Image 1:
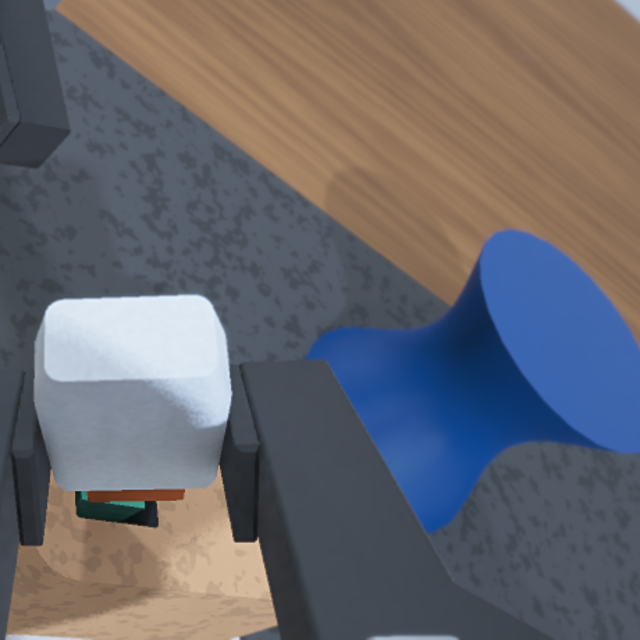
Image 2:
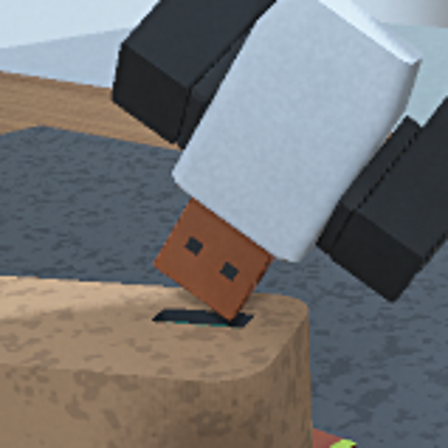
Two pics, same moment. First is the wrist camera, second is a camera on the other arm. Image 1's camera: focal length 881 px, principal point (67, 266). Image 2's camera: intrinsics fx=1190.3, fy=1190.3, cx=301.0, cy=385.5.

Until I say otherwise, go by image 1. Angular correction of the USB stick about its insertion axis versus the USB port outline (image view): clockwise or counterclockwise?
counterclockwise
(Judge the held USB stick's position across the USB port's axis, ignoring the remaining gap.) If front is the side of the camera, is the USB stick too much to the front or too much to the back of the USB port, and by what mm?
Too much to the back, 1 mm.
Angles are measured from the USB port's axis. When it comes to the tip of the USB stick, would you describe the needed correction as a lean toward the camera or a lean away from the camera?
Toward
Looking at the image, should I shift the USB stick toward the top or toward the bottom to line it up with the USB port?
Shift it toward the bottom of the image.
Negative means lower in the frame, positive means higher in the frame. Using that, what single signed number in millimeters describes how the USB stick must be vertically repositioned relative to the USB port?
-1 mm
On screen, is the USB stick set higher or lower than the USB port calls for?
higher
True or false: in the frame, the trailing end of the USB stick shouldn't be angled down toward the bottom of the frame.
False
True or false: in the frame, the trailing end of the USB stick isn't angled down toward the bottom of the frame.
True
